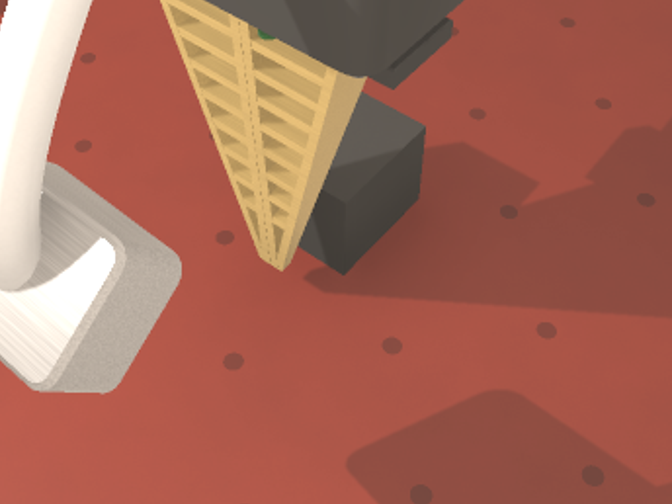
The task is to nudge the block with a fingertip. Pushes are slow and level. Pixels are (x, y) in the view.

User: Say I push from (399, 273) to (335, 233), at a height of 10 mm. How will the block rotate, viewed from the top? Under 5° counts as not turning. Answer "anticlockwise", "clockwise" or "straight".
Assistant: clockwise
